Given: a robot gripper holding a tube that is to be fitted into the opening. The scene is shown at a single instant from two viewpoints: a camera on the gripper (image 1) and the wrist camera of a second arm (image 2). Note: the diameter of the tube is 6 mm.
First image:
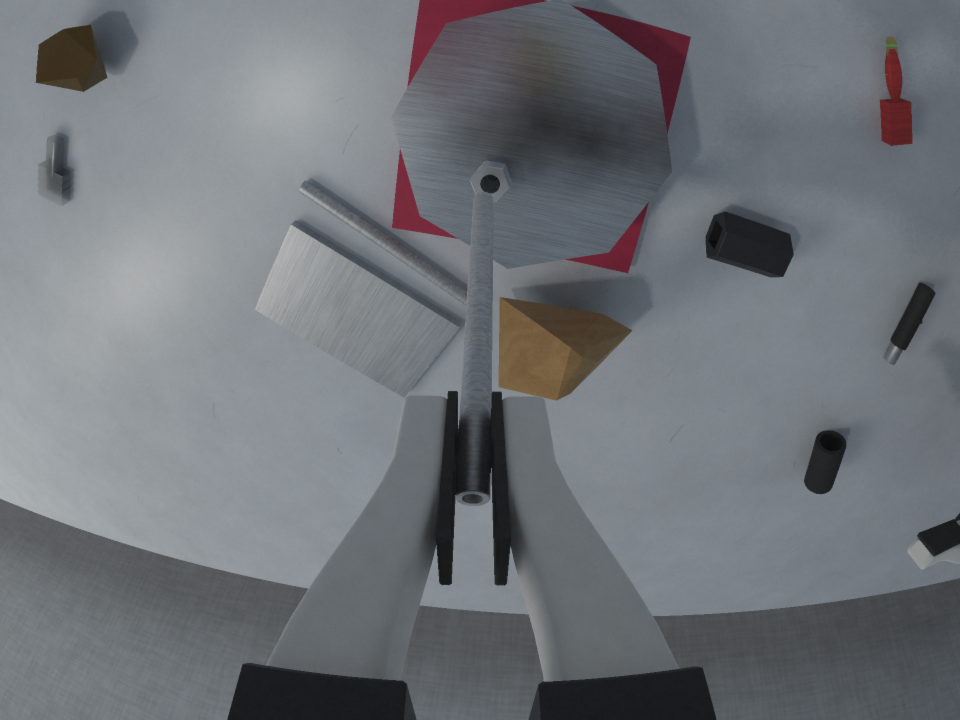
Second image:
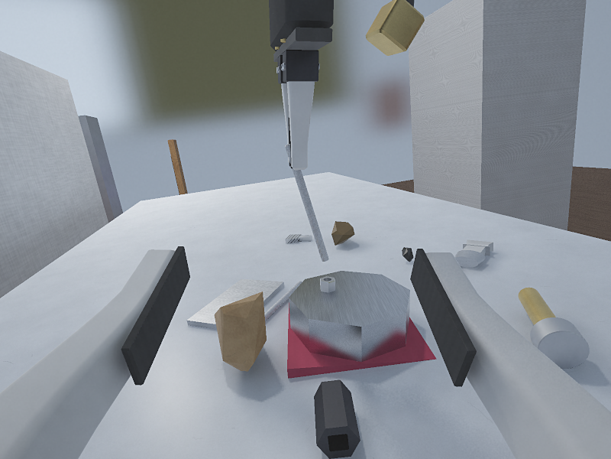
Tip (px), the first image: (483, 200)
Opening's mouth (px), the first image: (490, 184)
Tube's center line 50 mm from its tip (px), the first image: (479, 313)
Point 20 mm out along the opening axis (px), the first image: (484, 199)
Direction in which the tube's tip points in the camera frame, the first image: [0.02, -0.75, 0.66]
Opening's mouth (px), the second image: (327, 279)
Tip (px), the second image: (325, 259)
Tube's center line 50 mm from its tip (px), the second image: (307, 203)
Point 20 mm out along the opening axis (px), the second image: (326, 256)
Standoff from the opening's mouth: 17.3 mm
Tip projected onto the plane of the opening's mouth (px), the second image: (326, 279)
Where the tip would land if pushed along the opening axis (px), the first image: (488, 187)
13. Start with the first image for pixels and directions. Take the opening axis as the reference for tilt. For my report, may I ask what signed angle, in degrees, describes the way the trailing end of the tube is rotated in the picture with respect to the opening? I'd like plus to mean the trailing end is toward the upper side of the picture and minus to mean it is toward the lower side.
-15°
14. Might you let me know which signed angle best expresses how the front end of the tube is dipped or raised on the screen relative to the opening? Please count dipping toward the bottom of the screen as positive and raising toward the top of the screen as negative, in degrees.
-15°
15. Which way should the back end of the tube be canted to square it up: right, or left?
It should be canted left.
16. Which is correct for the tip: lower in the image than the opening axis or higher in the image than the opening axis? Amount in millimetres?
Lower, 1.1 mm
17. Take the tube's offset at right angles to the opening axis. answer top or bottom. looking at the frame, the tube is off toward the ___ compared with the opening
bottom
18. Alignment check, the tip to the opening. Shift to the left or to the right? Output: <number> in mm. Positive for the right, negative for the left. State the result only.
0.4
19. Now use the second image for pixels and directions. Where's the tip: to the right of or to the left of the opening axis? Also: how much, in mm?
Left, 1.2 mm
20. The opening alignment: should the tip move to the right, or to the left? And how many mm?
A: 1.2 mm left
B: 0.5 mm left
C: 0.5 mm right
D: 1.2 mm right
D
